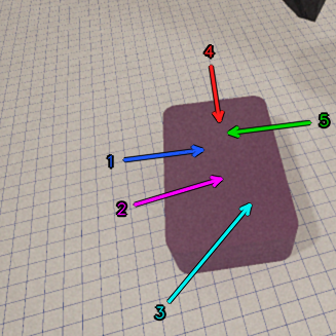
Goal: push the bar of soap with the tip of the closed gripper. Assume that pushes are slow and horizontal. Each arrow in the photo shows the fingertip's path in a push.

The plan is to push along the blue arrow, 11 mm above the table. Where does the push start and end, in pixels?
From (125, 159) to (201, 150)

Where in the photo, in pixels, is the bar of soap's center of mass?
(224, 177)

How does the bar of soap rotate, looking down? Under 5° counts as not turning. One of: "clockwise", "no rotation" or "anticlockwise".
clockwise
